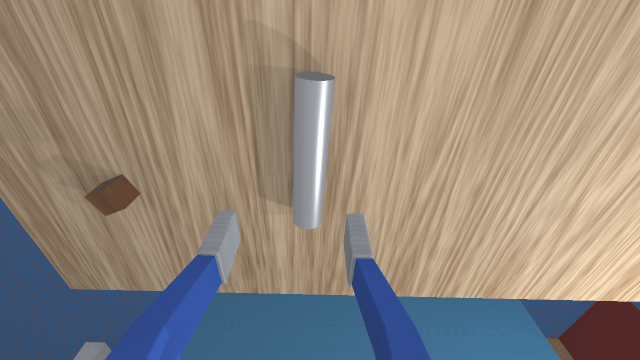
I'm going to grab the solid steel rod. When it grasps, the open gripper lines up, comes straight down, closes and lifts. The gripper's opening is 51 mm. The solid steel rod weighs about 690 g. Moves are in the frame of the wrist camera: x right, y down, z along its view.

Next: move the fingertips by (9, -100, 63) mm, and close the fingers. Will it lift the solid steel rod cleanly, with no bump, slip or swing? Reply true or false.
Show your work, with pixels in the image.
Open fingertips: (278, 71) and (349, 74)
Their height above the table: 12 mm
Way in: clear.
The fingers overlap it by 17 mm from their tips.
Width at the pads: 28 mm
Once gripped, the pads press on it head-on.
Weight: about 690 g
Center of mass: (310, 159), 66 mm horizontally from the middle of where it's gripped
That's more twist than the pads can resist.
Answer: false

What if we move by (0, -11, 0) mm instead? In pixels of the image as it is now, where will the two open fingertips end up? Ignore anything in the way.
(238, 203) and (344, 206)

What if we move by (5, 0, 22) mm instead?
(259, 219) and (349, 221)
